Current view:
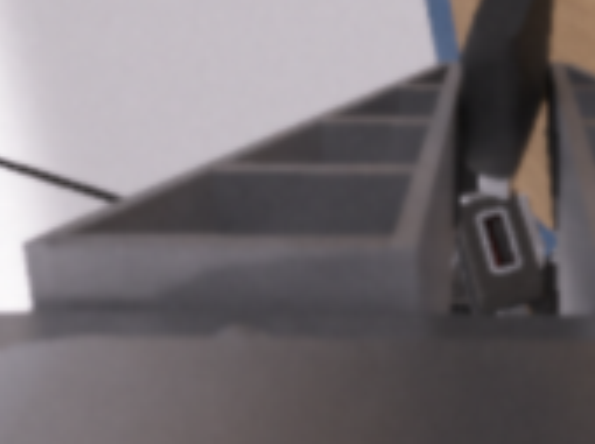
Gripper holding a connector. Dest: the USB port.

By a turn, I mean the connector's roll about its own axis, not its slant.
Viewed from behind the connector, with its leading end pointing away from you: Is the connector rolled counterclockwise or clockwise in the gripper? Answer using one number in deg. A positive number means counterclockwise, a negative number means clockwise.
-19
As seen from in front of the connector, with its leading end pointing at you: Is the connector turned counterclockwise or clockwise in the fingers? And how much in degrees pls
counterclockwise, 19°
